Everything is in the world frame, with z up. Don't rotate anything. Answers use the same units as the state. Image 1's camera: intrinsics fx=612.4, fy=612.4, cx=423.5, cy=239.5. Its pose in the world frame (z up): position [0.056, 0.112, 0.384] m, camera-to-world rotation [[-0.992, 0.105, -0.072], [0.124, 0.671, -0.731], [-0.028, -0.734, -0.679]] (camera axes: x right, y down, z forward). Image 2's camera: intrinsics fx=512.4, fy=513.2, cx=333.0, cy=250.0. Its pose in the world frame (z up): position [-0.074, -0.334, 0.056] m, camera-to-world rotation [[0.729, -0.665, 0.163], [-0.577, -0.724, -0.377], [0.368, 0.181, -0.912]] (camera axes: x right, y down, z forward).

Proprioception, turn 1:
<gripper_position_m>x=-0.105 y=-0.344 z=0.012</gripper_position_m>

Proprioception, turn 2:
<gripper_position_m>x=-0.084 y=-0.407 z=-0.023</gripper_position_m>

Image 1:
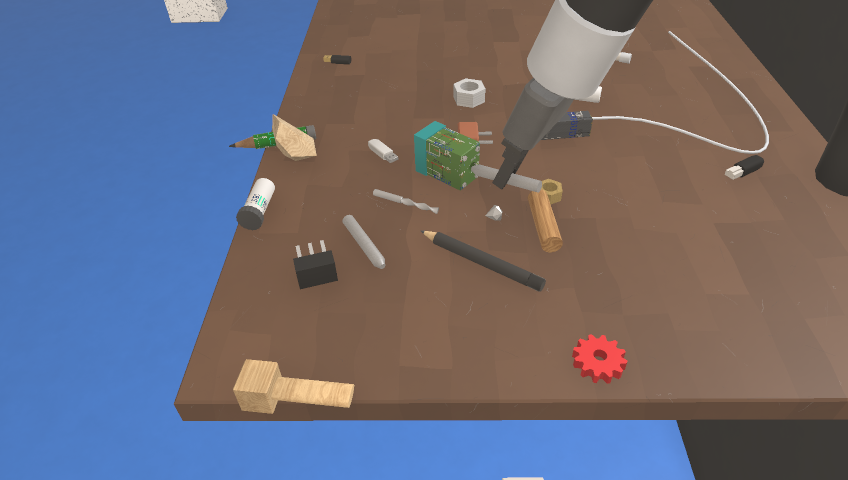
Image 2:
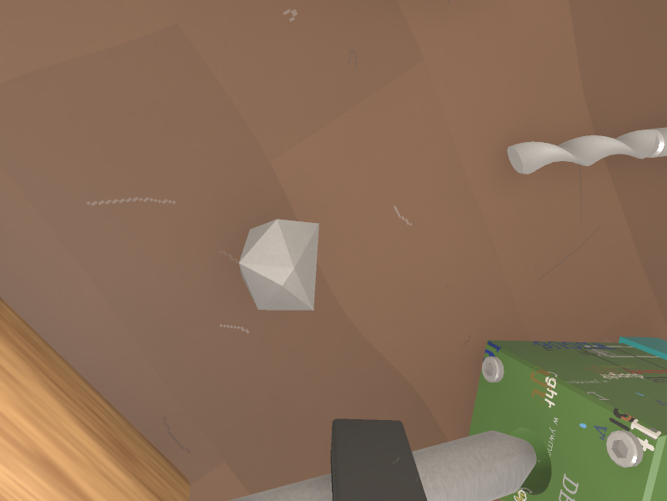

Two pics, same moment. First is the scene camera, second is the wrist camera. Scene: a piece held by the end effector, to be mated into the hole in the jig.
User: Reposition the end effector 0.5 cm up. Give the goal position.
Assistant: x=-0.084 y=-0.407 z=-0.018
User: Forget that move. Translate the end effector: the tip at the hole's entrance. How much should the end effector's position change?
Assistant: x=0.000 y=-0.003 z=-0.001
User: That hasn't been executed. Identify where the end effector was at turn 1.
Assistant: x=-0.105 y=-0.344 z=0.012
